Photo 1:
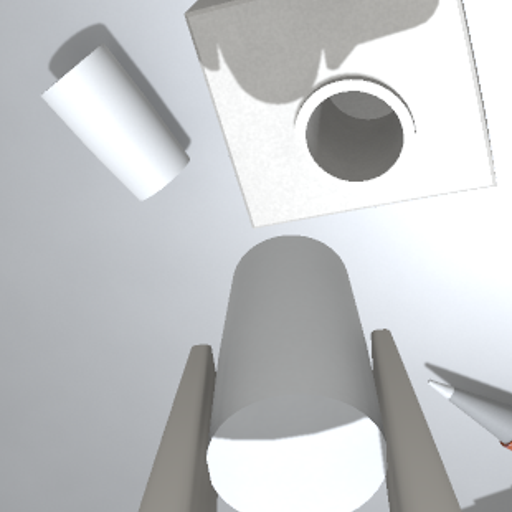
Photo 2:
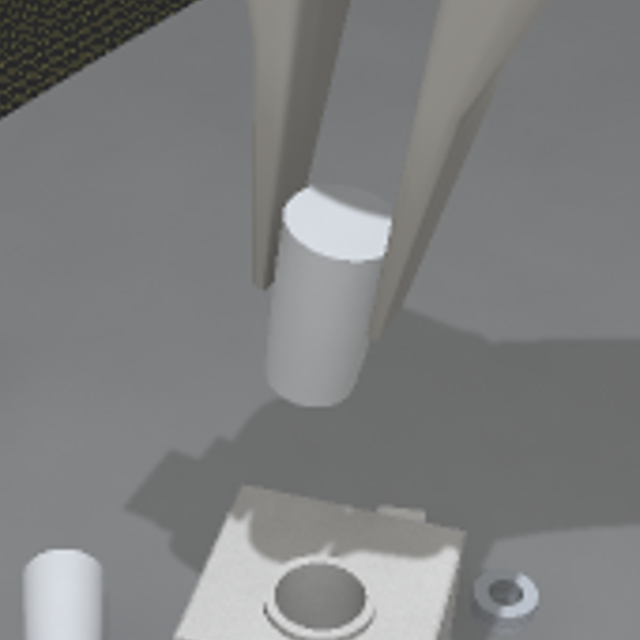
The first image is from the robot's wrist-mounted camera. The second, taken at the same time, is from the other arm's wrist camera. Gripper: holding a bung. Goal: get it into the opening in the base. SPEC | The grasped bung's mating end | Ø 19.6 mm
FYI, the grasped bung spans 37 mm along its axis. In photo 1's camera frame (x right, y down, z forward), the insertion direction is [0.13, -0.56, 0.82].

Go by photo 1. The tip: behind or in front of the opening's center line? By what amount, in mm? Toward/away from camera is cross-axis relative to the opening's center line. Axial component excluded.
Behind, 1.5 mm

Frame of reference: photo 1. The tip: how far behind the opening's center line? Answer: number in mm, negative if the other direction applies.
1.5

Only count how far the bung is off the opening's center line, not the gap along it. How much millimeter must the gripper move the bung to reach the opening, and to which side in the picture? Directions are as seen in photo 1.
4.6 mm to the right

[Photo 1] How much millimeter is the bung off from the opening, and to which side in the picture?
4.6 mm to the left

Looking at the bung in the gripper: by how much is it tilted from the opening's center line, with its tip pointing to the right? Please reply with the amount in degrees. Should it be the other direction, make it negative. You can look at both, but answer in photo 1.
-9

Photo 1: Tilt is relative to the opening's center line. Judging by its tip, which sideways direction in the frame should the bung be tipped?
Right

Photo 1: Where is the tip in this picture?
(290, 285)

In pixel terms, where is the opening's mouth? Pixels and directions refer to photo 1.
(354, 137)

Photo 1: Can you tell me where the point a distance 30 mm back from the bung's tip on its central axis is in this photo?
(295, 421)

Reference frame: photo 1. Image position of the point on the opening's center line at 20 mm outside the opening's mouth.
(346, 176)

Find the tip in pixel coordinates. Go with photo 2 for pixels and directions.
(309, 374)

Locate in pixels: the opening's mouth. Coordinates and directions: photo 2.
(320, 595)

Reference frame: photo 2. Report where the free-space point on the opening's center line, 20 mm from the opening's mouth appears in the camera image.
(324, 529)

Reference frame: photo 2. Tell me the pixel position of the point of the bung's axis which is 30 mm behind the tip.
(336, 254)

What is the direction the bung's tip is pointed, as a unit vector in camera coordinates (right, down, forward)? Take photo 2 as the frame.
[-0.14, 0.60, 0.79]

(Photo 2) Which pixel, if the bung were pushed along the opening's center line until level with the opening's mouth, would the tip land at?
(299, 588)

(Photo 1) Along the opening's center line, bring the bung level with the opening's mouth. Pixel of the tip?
(330, 138)
